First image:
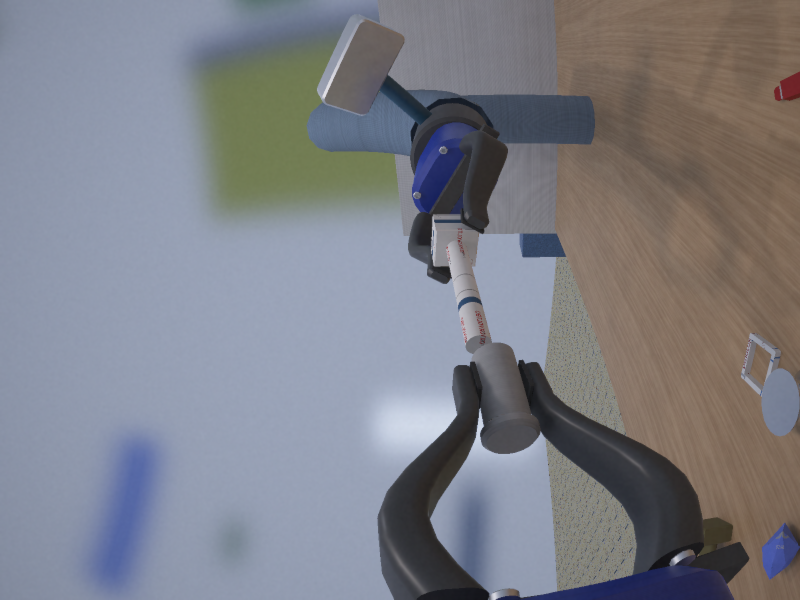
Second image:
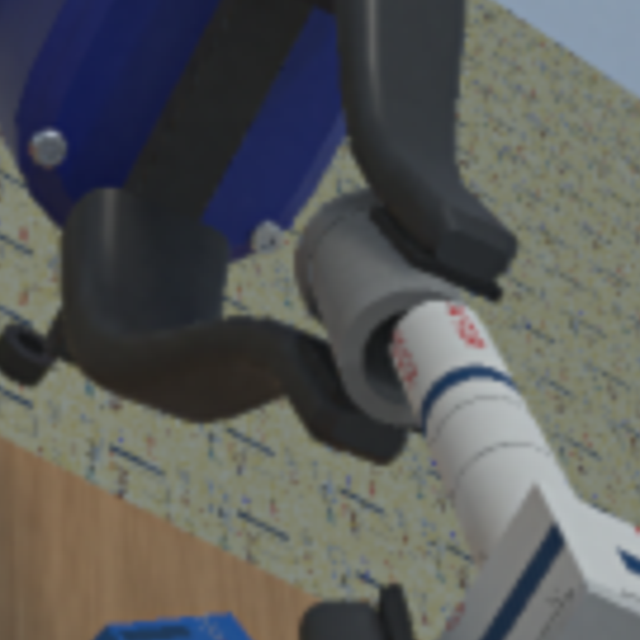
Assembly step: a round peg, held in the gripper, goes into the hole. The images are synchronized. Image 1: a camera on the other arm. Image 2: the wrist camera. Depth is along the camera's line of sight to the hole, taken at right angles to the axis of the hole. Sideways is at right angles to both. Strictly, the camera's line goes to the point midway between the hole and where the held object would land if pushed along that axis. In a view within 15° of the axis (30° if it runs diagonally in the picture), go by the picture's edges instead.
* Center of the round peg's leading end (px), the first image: [478, 345]
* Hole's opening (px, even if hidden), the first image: [492, 358]
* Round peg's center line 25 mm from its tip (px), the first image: [468, 299]
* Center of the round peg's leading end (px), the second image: [439, 345]
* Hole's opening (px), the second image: [412, 358]
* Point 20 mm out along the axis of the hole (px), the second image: [445, 434]
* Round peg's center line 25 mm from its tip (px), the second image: [486, 445]
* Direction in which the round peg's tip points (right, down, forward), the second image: [-0.01, -0.33, 0.94]
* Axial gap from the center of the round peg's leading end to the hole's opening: 6.2 mm
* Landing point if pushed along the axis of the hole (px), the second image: [429, 324]
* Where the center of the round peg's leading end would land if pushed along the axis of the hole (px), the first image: [481, 357]
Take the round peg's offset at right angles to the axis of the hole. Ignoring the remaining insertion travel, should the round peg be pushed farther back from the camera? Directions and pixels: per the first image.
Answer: Yes.
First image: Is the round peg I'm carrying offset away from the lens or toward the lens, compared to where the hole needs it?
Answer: It's offset toward the lens.
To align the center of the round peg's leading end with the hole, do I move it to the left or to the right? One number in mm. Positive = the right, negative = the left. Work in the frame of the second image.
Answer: -2.9
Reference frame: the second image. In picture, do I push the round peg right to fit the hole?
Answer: No
